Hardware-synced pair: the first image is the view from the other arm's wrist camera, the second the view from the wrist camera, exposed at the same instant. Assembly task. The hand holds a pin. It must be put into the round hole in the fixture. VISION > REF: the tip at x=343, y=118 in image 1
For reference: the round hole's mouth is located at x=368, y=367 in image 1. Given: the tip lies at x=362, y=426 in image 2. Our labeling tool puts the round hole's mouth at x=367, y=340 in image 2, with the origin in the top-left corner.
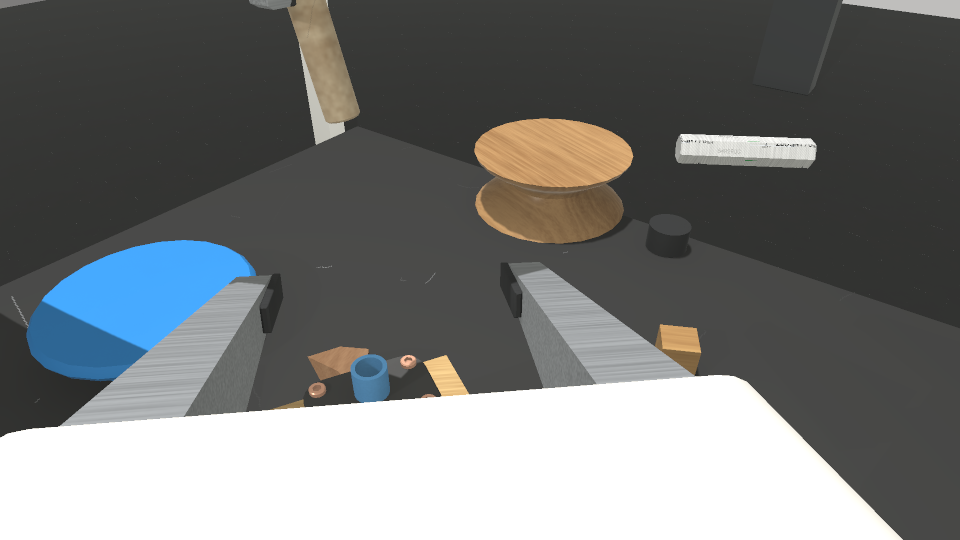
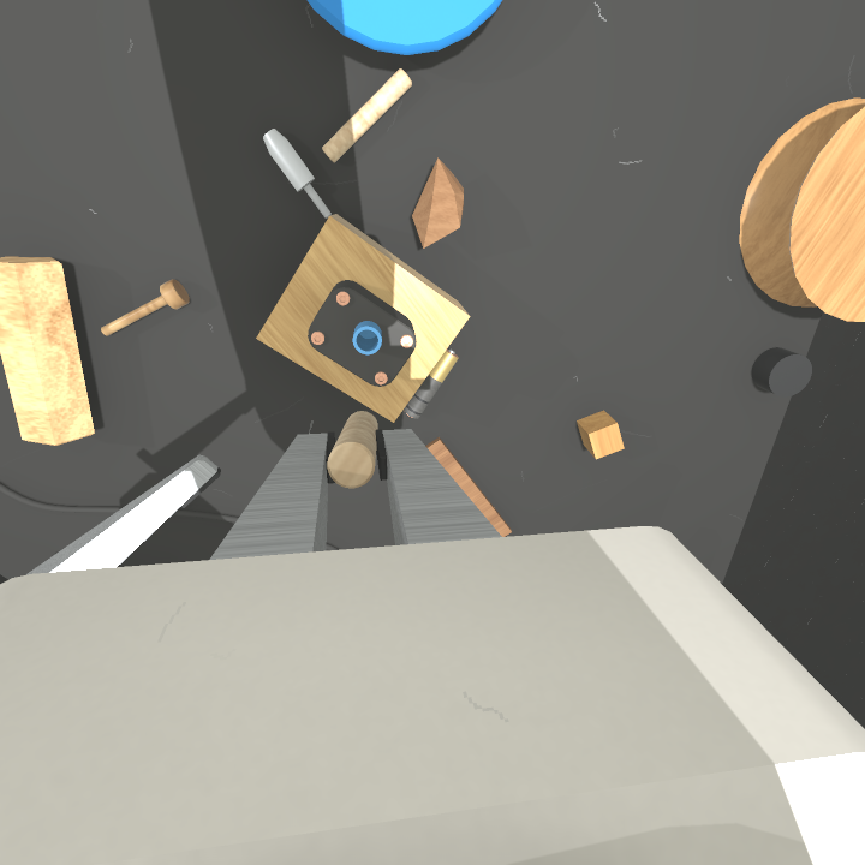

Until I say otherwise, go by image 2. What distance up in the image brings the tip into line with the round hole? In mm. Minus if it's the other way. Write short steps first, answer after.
Tip at x=362, y=426, round hole at x=367, y=340
Gap along the axis ≈ 88.1 mm
Pushed straight in, it lands at x=367, y=348
Its miss has a component of 8.3 px down in the image
Scale that way ≈ 2.32 px/mm
Offset = 8.3 / 2.32 = 3.6 mm
So: 3.6

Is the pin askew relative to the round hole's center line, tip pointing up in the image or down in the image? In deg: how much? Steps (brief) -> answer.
Tip at x=362, y=426
50 mm back along its center line: x=351, y=463
If it were straight, that would be at x=355, y=522
The difference has a component of 55.6 px up in the image
At about 4.58 px/mm, that's 55.6 / 4.58 = 12.1 mm
Its back end leans asin(12.1 / 50) = 14° that way, so its tip points down in the image
So: Down, 14 deg
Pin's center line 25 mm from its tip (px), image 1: x=309, y=12
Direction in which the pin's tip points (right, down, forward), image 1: [0.21, 0.86, 0.47]
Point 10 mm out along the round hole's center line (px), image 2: x=366, y=346
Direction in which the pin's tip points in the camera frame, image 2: [-0.09, -0.15, 0.99]
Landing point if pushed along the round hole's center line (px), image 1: x=377, y=370

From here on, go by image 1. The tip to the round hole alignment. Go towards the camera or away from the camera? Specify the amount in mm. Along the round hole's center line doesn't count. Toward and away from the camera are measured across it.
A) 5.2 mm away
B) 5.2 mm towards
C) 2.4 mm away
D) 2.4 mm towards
C

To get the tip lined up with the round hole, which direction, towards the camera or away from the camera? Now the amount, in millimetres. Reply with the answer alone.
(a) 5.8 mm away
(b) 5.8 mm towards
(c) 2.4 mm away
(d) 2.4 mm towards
c
